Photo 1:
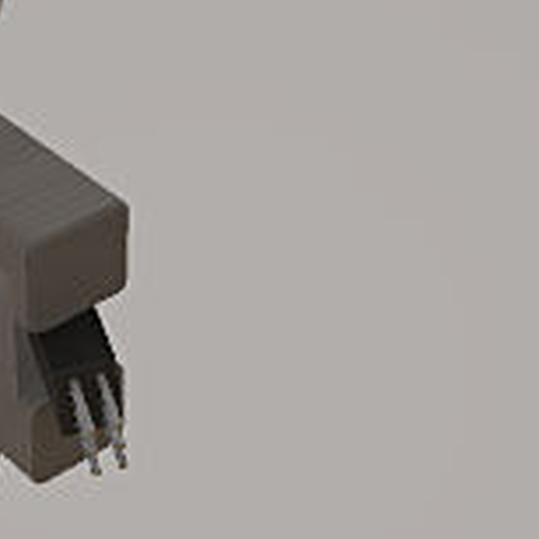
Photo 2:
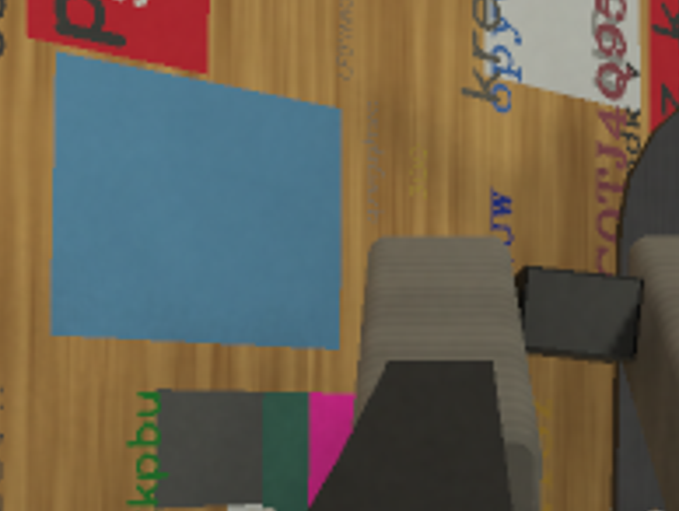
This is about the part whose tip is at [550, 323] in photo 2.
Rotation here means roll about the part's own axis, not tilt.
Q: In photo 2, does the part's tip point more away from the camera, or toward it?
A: Away
